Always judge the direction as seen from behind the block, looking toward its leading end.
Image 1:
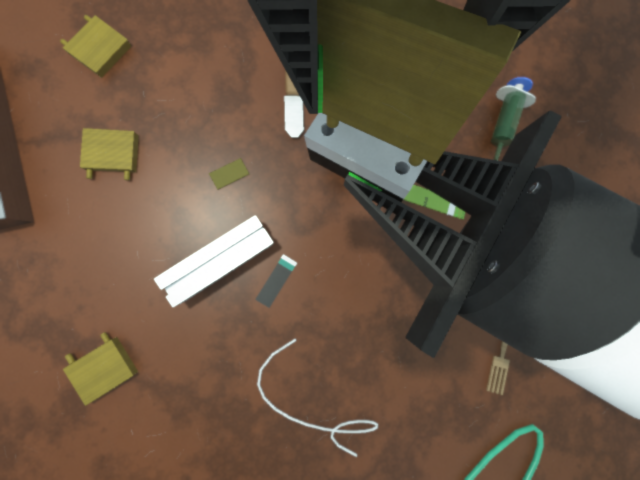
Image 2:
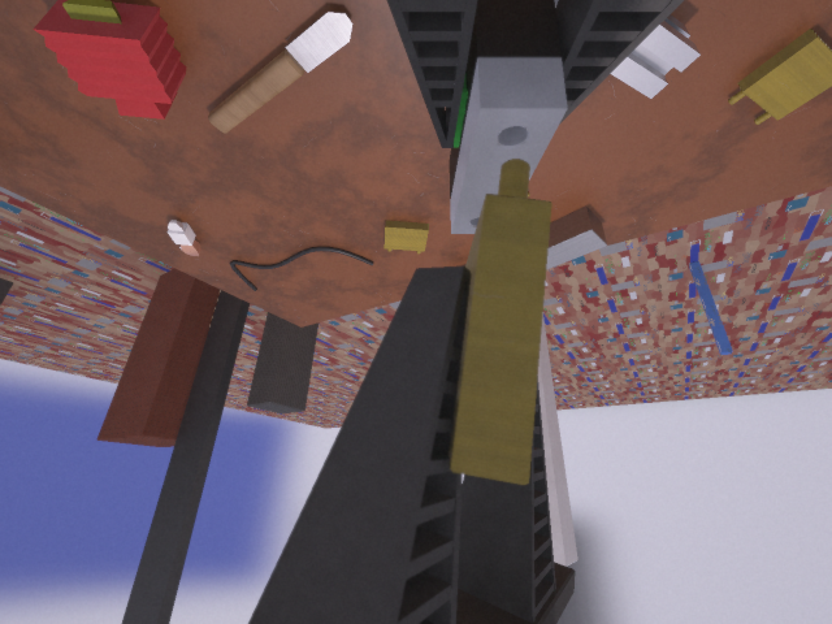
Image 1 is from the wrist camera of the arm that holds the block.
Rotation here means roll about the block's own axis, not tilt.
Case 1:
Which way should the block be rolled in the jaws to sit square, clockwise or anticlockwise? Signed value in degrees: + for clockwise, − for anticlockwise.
-30
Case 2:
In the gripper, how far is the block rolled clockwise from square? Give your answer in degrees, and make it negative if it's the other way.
30
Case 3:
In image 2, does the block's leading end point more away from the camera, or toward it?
away
